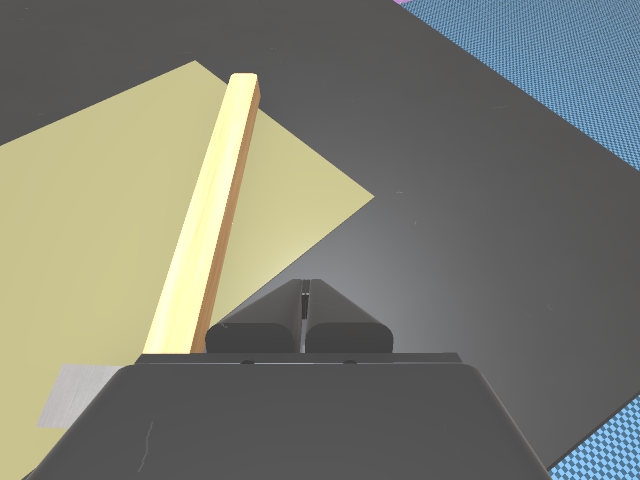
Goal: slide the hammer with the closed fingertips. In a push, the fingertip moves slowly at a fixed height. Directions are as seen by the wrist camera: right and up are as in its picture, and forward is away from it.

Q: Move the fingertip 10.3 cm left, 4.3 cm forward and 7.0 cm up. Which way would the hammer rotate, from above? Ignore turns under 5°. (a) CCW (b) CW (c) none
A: a

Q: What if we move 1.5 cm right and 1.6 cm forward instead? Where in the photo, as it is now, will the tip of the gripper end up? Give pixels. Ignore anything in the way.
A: (332, 287)

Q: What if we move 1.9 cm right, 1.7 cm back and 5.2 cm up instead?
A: (344, 191)

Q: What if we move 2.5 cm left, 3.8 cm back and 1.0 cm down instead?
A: (245, 328)

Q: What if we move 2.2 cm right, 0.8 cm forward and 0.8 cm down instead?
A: (346, 302)
